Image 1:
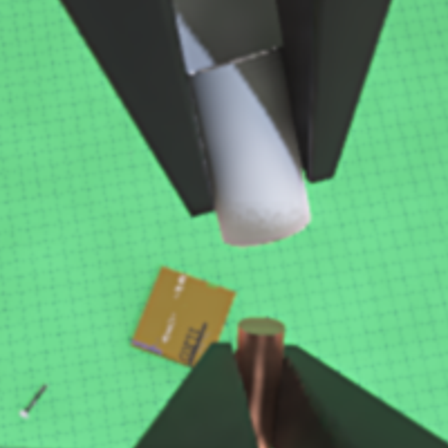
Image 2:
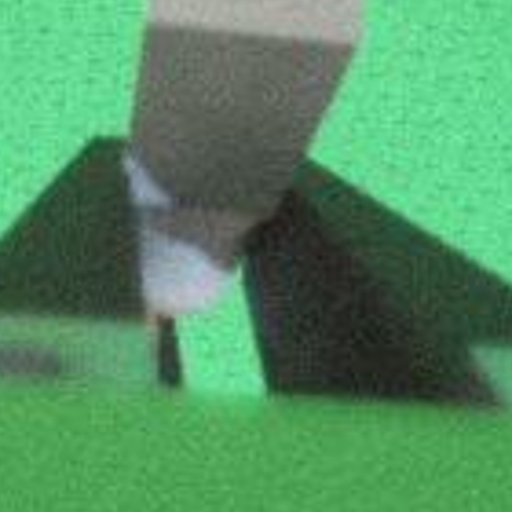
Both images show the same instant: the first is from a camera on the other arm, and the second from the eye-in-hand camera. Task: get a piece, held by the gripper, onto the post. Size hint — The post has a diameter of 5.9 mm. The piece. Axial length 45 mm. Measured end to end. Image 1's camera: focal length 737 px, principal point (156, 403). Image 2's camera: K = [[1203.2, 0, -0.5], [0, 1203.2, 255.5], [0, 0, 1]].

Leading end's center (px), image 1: (266, 230)
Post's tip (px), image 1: (261, 325)
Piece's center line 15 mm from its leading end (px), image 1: (239, 100)
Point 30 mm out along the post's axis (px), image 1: (286, 54)
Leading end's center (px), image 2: (174, 262)
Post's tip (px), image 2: (130, 328)
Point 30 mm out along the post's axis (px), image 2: (269, 230)
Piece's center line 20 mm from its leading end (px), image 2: (200, 176)
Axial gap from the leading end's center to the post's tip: 10.8 mm
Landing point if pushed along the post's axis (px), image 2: (132, 294)
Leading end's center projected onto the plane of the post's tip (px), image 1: (258, 315)

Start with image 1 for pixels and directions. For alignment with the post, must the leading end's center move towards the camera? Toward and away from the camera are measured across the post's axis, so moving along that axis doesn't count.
Yes

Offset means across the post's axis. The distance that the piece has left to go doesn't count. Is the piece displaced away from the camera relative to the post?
Yes

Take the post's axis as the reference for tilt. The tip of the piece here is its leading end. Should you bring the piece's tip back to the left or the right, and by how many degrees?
The left, 16°

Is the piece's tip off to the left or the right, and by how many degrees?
The right, 16°

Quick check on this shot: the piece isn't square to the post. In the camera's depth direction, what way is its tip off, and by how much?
Away from the camera, 3°
